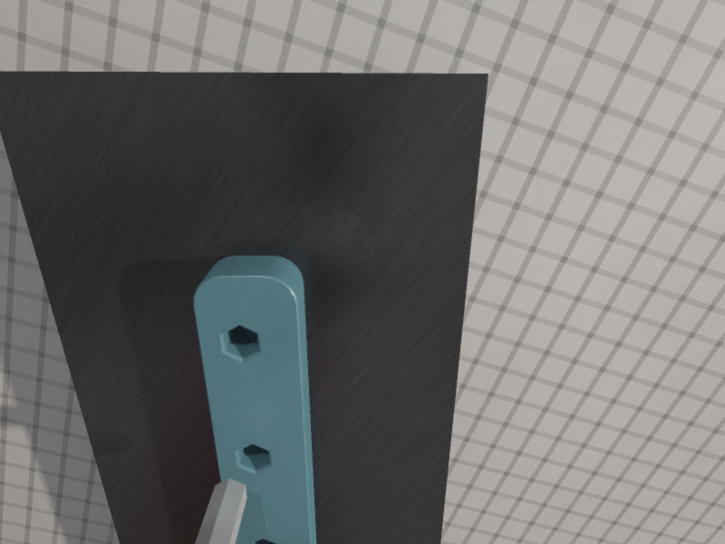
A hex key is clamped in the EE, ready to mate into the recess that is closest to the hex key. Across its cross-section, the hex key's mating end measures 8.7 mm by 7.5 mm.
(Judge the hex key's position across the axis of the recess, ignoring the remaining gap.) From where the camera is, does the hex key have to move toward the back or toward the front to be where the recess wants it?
front
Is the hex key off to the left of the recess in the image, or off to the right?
It's off to the left.
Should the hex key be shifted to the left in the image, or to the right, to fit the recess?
It should be shifted to the right.
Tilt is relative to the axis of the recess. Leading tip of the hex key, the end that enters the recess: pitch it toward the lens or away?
Toward the lens
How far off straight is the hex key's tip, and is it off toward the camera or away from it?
2°, away from the camera
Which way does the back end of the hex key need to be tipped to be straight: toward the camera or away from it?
The back end needs to be tipped away from the camera.
